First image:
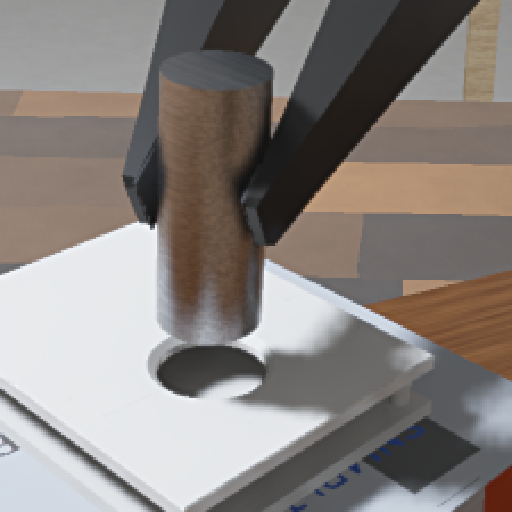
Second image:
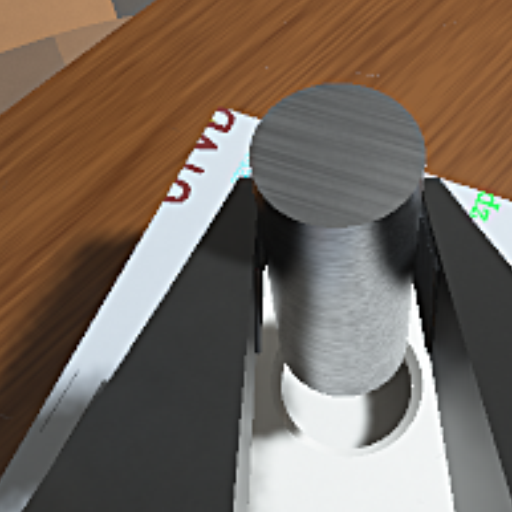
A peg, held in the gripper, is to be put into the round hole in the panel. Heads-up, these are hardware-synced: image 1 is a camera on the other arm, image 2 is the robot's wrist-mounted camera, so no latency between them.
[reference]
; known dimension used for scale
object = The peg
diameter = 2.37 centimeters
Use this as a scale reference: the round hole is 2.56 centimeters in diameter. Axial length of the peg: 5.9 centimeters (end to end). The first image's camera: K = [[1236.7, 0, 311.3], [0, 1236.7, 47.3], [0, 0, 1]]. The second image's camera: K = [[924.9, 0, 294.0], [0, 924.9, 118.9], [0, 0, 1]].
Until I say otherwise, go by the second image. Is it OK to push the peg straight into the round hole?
Not yet. Shift the peg 1.1 mm right and 3.1 mm closer to the camera. Then slide it straight in.
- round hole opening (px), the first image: [211, 361]
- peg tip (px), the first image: [209, 315]
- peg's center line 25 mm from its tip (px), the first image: [212, 214]
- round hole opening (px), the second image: [346, 379]
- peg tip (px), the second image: [342, 334]
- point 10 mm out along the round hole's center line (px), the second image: [347, 359]
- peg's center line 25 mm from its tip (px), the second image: [340, 269]
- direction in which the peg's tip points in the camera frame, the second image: [0.06, 0.60, 0.80]
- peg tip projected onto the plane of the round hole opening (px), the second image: [341, 364]
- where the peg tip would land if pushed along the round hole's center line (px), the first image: [209, 369]
